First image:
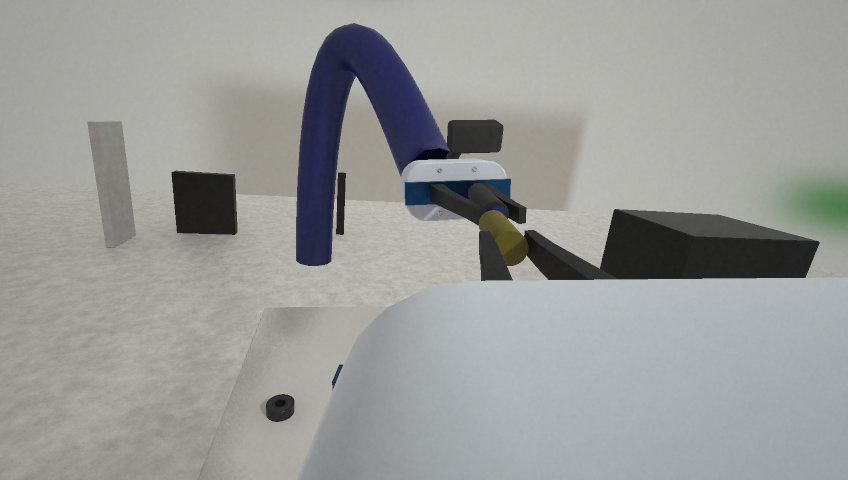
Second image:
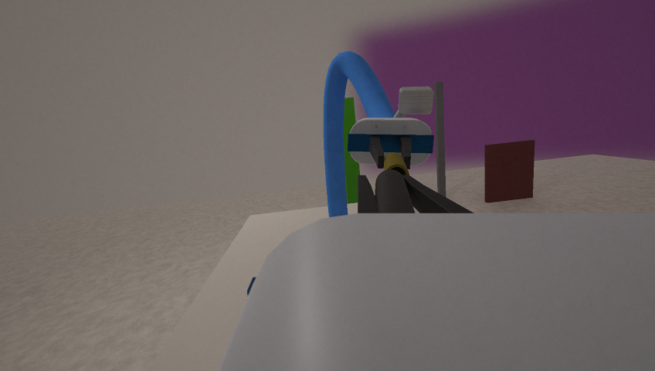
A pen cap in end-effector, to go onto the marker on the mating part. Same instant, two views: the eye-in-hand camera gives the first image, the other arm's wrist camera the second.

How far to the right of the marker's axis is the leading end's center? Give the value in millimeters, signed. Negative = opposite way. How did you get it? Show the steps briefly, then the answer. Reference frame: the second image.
Leading end at (396, 176), marker at (389, 177)
Gap along the axis ≈ 8.1 mm
Pushed straight on, it lands at (397, 178)
Its miss has a component of 8.4 px to the right
Scale that way ≈ 1.54 px/mm
Offset = 8.4 / 1.54 = 5.5 mm
Answer: 5.5
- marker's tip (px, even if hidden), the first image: (499, 219)
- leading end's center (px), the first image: (492, 223)
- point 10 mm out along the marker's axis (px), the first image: (502, 223)
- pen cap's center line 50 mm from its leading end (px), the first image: (508, 246)
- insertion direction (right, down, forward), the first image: [0.02, -0.25, 0.97]
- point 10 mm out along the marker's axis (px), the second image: (388, 173)
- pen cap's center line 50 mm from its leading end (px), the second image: (393, 162)
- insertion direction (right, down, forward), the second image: [-0.17, 0.26, -0.95]
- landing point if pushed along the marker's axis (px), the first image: (490, 221)
